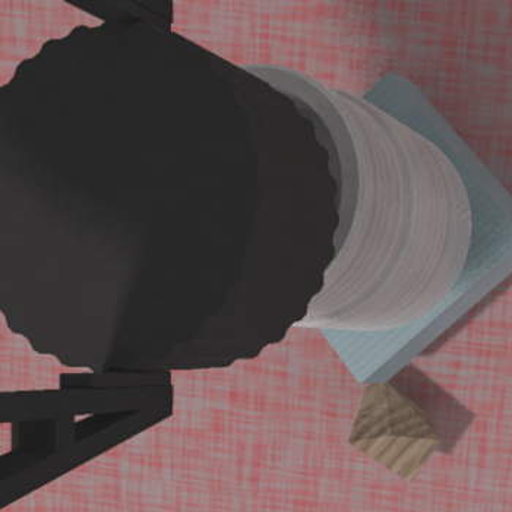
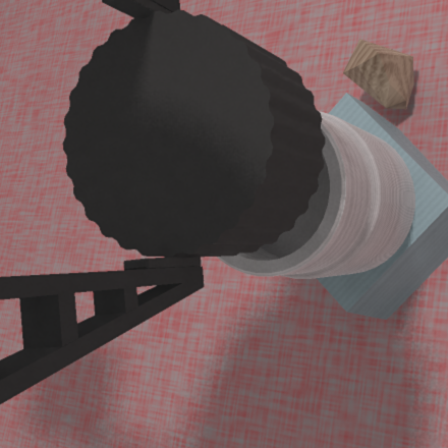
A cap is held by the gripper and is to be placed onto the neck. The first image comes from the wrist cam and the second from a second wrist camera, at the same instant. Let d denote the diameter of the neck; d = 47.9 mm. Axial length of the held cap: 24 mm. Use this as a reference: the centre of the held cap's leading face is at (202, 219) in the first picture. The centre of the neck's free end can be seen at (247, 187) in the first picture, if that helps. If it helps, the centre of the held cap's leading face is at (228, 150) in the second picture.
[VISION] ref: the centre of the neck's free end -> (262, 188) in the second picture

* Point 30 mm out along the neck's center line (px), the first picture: (144, 154)
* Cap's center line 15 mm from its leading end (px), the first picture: (146, 206)
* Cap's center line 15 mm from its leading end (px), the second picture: (190, 141)
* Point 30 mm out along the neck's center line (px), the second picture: (193, 176)
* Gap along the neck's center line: 14.8 mm
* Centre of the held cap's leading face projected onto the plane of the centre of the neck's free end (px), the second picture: (259, 158)
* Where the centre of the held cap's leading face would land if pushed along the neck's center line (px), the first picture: (248, 230)
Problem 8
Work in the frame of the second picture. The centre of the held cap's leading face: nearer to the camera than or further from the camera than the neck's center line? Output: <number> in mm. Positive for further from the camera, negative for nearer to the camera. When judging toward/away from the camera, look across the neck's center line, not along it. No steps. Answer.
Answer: +2.7
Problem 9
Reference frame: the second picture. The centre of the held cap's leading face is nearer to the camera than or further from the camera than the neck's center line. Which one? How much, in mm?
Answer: 2.7 mm further
